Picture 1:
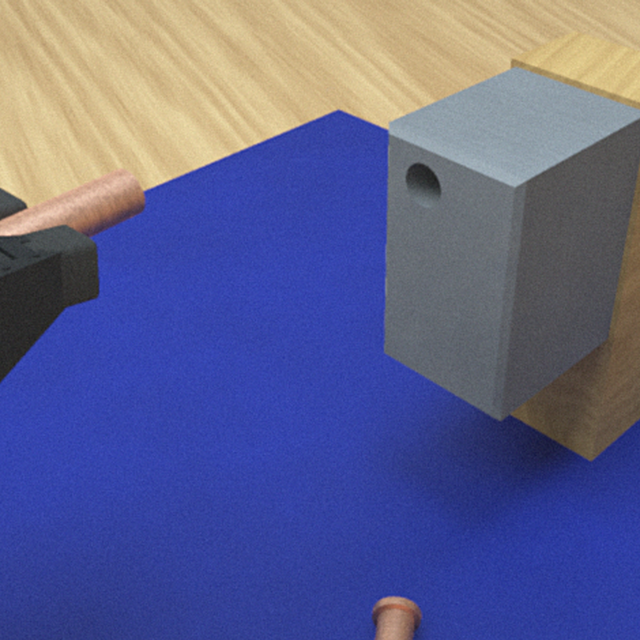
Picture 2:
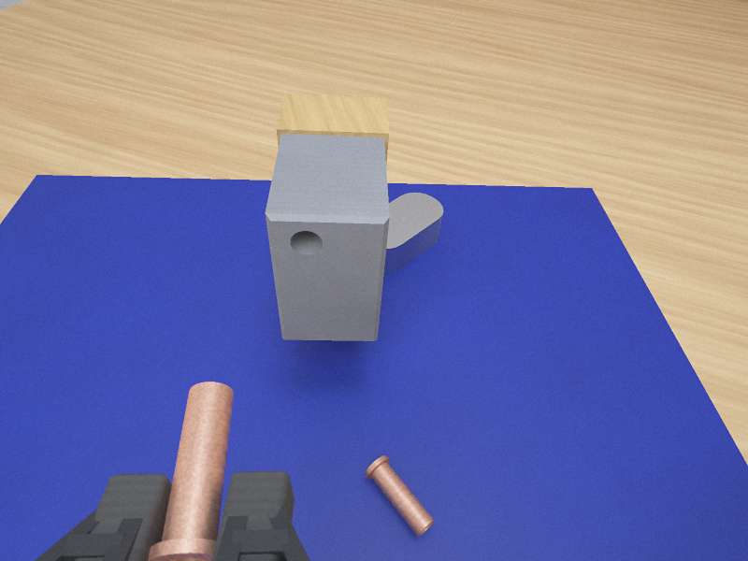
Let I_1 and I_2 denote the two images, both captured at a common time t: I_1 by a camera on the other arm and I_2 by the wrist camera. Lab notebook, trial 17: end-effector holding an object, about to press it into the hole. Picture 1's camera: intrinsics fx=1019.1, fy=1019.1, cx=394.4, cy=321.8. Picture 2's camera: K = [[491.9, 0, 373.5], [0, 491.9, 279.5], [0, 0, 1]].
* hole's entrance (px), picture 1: x=423, y=185
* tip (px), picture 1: x=129, y=191
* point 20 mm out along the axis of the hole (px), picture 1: x=357, y=218
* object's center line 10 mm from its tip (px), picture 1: x=82, y=213
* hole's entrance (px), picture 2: x=306, y=243
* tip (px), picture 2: x=211, y=393
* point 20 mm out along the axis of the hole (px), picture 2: x=301, y=290
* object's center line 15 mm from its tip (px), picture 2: x=200, y=468
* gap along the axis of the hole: 63.5 mm
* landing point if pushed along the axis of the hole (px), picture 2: x=257, y=195
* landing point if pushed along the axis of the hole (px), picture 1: x=380, y=89
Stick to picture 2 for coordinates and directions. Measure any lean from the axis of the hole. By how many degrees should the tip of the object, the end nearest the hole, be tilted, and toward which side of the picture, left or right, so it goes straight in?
4° to the right
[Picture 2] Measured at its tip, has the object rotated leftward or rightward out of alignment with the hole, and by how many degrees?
Leftward, 4°
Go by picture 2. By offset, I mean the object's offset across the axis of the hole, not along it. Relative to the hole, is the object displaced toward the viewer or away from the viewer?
Toward the viewer
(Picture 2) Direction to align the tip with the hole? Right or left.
right
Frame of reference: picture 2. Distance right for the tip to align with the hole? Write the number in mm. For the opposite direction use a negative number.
16.5
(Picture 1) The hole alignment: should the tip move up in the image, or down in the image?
down
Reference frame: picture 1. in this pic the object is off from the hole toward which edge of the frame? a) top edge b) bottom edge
a
